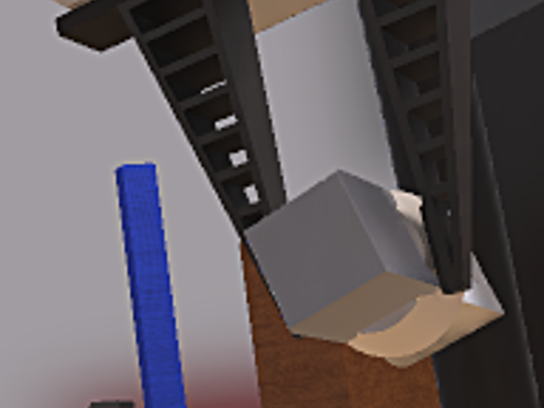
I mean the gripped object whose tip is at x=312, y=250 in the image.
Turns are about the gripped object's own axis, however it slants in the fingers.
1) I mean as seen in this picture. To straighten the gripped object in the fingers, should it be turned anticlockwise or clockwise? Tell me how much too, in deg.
Clockwise, 13.6°
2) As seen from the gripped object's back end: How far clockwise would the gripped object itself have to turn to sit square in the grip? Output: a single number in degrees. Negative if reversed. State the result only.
-13.6
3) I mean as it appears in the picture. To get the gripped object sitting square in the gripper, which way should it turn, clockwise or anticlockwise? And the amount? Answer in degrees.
Clockwise, 13.6°
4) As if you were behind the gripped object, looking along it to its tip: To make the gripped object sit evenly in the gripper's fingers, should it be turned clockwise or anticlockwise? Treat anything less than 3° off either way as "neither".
Anticlockwise
